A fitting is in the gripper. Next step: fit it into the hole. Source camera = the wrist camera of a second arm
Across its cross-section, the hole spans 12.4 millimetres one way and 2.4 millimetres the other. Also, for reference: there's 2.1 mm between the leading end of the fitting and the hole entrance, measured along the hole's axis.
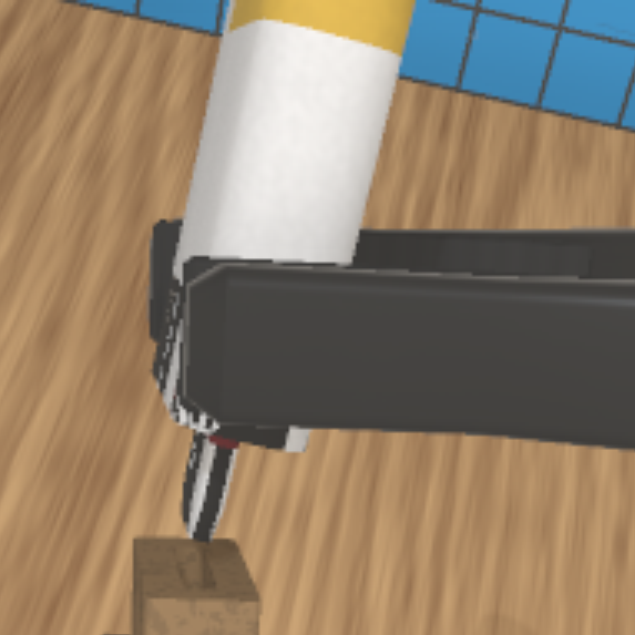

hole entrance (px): (193, 566)
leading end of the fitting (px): (195, 527)
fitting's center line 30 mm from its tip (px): (293, 92)
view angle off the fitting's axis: 79 degrees
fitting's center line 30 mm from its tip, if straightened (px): (215, 79)
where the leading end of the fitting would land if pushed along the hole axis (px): (194, 555)

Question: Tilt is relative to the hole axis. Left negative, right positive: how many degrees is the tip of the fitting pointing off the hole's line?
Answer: -10°

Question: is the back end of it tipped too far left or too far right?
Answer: right

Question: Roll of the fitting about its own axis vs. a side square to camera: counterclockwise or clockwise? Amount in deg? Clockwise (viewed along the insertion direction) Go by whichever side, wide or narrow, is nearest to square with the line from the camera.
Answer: counterclockwise, 7 degrees

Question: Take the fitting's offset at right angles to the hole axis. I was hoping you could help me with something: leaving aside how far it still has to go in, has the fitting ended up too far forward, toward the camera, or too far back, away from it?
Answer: back

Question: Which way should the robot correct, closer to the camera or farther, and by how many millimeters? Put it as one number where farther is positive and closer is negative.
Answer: -3 mm

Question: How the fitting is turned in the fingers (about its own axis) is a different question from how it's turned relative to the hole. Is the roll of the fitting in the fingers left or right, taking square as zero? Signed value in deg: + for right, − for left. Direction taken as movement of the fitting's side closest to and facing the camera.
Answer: 0
